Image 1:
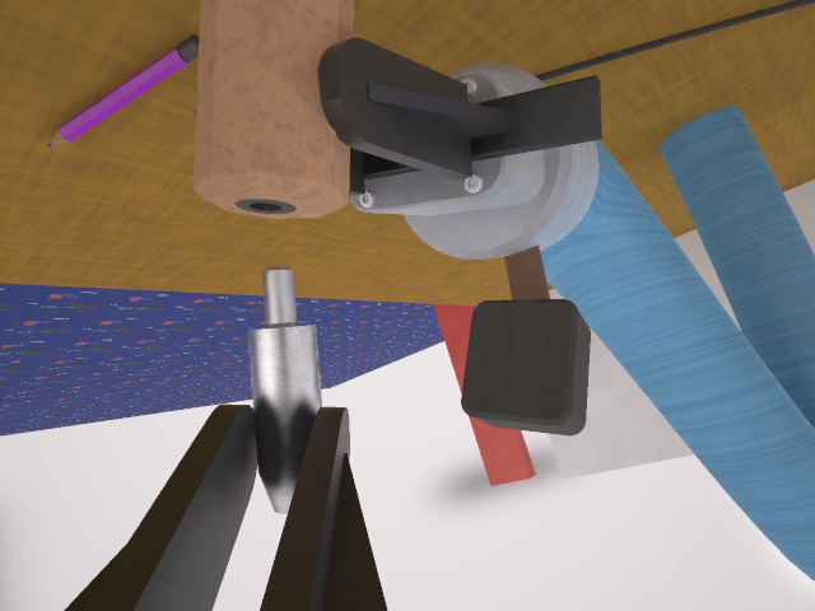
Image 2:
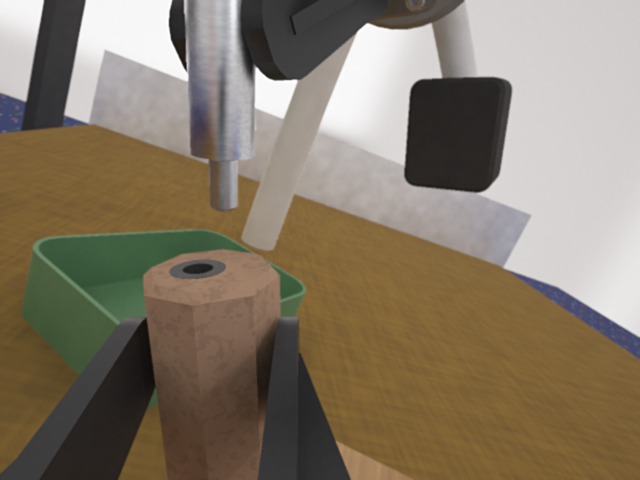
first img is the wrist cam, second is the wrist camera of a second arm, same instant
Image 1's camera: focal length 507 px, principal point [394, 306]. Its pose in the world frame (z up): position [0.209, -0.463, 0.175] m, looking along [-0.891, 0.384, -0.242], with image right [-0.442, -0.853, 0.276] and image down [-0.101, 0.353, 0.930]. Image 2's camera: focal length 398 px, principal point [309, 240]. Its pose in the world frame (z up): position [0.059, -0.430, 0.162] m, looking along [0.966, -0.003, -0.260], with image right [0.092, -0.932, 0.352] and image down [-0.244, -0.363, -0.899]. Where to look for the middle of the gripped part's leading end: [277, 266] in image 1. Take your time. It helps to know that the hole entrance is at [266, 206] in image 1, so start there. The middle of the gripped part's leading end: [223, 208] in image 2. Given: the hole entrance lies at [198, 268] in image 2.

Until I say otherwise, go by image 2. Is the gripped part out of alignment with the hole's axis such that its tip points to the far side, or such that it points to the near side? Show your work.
Tip at [223, 208]
30 mm back along its center line: [221, 45]
If it were straight, that would be at [213, 46]
The difference has a component of 3.1 px to the near side
At about 1.01 px/mm, that's 3.1 / 1.01 = 3.1 mm
Its tail end leans asin(3.1 / 30) = 6° that way, so its tip points to the far side
So: far side

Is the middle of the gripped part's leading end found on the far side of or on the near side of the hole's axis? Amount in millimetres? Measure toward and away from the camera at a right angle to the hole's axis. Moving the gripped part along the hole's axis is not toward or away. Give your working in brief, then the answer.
Image 2: tip at [223, 208], hole at [198, 268]
Image 1: tip at [277, 266], hole at [266, 206]
Let g be the gap along the axis, d the offset away from image 2's camera, and s the offset to the right in image 2
s ≈ 6.0 mm
In image 2 it looks 11.6 mm out along the axis: 0.94 g + 0.34 d - 0.01 s = 11.6
In image 1 it looks 2.3 mm across the axis (right is positive): -0.87 d + 0.49 s = 2.3
Solving: g = 12.1 mm, d = 0.7 mm
So: far side, 0.7 mm

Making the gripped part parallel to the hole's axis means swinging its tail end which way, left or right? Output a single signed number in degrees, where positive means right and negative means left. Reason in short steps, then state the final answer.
Tip at [223, 208]
30 mm back along its center line: [221, 45]
If it were straight, that would be at [213, 46]
The difference has a component of 7.7 px right
At about 5.74 px/mm, that's 7.7 / 5.74 = 1.3 mm
Its tail end leans asin(1.3 / 30) = 2° that way, so its tip points left
So: -2

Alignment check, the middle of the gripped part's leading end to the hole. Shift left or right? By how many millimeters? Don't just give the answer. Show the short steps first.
Tip at [223, 208], hole at [198, 268]
Gap along the axis ≈ 12.1 mm
Pushed straight in, it lands at [227, 265]
Its miss has a component of 29.3 px right
Scale that way ≈ 4.93 px/mm
Offset = 29.3 / 4.93 = 5.9 mm
So: left, 5.9 mm
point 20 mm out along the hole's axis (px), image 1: [262, 311]
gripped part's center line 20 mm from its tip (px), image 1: [285, 377]
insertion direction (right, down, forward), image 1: [0.02, -1.00, 0.05]
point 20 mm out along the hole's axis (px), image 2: [189, 171]
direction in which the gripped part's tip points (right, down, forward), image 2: [-0.07, 0.93, 0.37]
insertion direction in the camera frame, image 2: [0.00, 0.96, 0.29]
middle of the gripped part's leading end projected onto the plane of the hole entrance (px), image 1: [279, 200]

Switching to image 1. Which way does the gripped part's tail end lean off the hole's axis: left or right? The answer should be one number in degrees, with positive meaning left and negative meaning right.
-6
